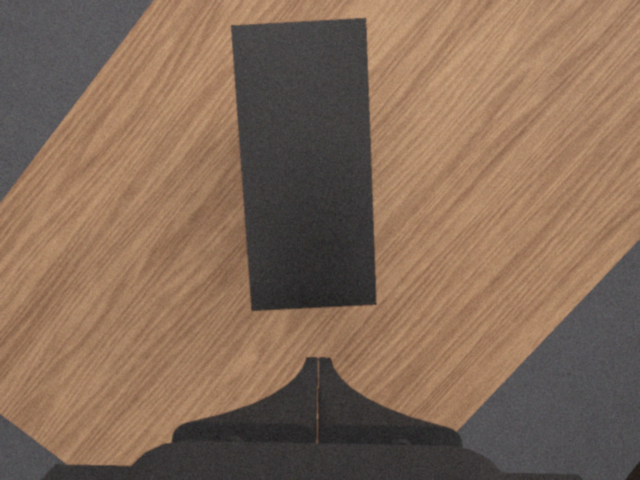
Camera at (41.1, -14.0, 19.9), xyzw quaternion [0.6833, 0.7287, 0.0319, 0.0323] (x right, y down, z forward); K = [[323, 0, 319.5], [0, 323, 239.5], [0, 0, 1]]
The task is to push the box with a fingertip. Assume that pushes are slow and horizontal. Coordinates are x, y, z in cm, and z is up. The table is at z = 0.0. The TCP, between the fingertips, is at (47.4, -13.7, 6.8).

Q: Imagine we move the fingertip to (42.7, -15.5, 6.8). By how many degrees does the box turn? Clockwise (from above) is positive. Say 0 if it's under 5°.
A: 9

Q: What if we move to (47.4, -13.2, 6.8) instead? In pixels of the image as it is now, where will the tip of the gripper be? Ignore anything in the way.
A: (329, 362)

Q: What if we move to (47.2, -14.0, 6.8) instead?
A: (312, 356)

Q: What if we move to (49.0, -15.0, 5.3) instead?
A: (289, 377)

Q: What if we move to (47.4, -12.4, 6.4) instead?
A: (348, 359)

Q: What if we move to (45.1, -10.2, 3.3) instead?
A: (387, 292)

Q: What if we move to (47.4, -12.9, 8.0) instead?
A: (338, 376)

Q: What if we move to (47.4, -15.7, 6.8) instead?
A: (270, 358)
